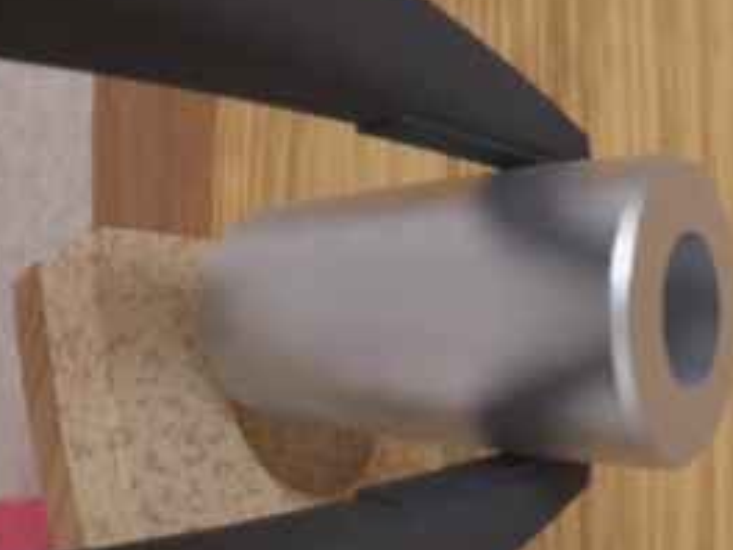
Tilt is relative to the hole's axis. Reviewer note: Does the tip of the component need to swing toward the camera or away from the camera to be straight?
The tip needs to swing 11° toward the camera.
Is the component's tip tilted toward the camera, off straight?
No.
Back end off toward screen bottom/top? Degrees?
Toward screen bottom, 15°
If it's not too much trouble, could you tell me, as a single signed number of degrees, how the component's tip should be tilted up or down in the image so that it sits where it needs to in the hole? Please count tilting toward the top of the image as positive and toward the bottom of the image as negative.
-15°
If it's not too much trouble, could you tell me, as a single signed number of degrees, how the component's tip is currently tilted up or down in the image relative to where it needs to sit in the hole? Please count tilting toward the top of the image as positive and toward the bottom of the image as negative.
+15°
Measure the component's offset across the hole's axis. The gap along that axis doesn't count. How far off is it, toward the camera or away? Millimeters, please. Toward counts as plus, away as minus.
+11.1 mm
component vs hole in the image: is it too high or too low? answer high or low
high
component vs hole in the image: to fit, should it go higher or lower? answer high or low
low
